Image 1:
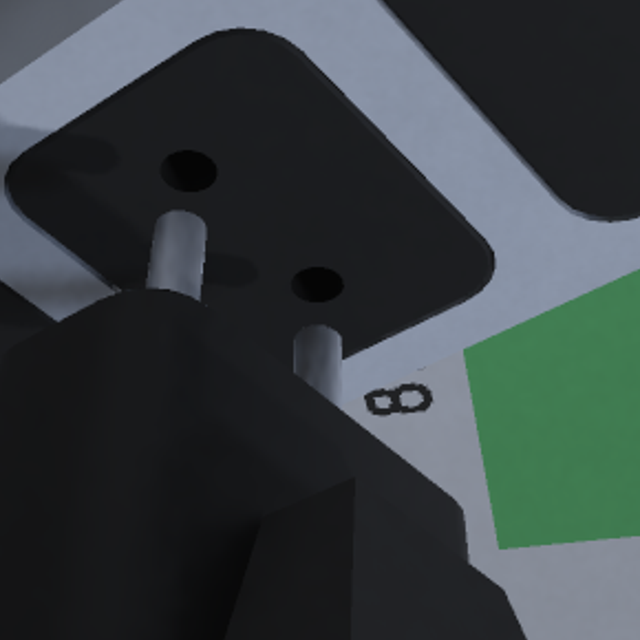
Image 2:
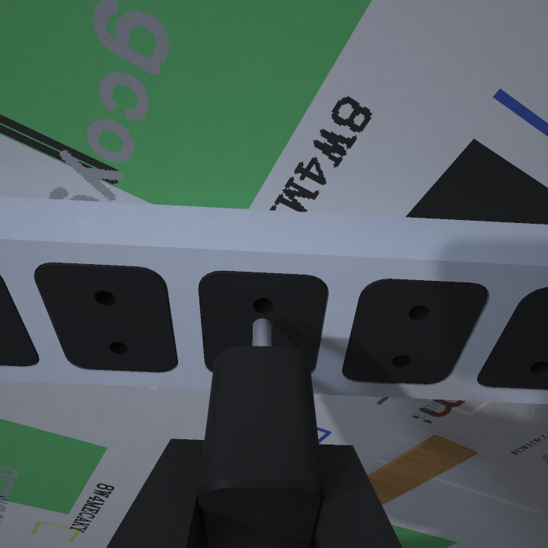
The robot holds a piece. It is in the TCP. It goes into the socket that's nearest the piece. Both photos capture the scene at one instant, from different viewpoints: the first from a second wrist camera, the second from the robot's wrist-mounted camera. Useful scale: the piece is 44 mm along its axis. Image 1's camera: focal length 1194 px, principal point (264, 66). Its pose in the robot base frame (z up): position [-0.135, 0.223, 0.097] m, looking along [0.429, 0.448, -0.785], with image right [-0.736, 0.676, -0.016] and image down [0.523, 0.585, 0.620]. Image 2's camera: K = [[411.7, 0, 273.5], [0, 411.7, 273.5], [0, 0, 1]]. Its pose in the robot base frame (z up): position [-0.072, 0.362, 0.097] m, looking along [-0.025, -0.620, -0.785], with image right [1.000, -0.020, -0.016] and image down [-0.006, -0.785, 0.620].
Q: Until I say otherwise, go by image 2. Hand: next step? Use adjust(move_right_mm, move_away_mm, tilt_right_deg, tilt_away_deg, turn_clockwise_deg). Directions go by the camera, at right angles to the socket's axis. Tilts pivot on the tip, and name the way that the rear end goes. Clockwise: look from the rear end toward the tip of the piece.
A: adjust(-0.1, -0.1, -2, 1, 1)
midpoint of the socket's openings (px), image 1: (255, 230)
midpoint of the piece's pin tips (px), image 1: (252, 282)
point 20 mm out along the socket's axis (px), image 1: (250, 413)
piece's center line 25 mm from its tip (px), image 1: (237, 550)
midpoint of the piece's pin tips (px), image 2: (261, 349)
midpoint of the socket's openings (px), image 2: (261, 331)
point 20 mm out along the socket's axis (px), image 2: (258, 394)
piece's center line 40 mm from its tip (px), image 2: (259, 517)
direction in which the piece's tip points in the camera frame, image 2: [-0.02, -0.61, 0.79]
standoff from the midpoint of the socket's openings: 6.4 mm
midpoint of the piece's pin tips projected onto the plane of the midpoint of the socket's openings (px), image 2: (262, 331)
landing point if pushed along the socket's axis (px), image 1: (254, 230)

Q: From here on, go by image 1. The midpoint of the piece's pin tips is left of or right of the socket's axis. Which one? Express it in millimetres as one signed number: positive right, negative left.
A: -0.1
